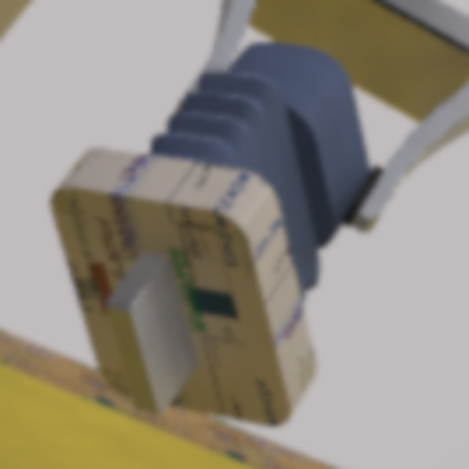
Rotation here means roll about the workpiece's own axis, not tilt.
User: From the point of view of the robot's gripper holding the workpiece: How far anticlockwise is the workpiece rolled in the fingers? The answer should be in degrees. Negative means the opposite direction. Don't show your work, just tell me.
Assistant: -31

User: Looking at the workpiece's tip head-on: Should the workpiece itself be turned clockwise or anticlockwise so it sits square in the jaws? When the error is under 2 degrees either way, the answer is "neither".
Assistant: clockwise

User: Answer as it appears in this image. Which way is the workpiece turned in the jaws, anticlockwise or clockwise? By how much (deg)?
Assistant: anticlockwise, 31 degrees
